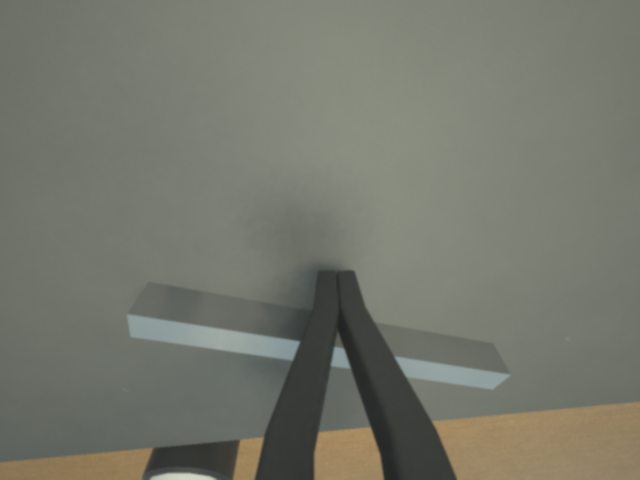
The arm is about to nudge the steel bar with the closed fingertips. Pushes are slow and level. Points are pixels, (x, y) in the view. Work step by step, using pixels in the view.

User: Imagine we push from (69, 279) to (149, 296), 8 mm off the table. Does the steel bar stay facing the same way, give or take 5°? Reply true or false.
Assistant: Center of mass: (336, 340)
The line of the push goes through the center of mass.
That leaves almost no lever to turn it.
Answer: true
